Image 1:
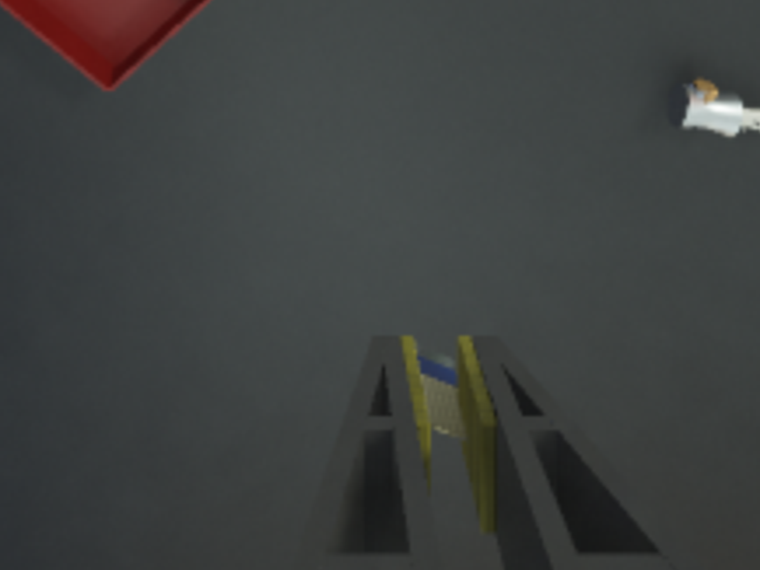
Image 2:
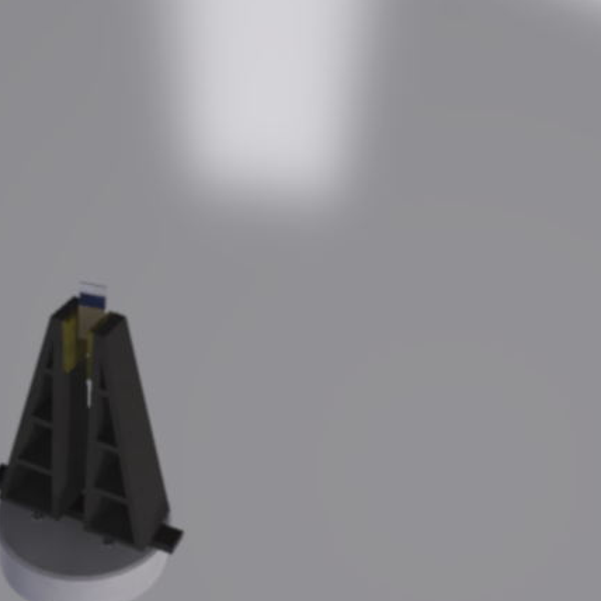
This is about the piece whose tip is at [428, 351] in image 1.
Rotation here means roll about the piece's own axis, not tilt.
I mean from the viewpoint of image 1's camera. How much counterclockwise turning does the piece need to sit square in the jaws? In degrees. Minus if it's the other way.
21
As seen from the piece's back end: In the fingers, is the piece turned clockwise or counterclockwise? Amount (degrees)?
Clockwise, 21°
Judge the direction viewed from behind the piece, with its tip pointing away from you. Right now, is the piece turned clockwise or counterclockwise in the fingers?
Clockwise
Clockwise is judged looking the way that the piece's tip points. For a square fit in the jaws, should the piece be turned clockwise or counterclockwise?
Counterclockwise
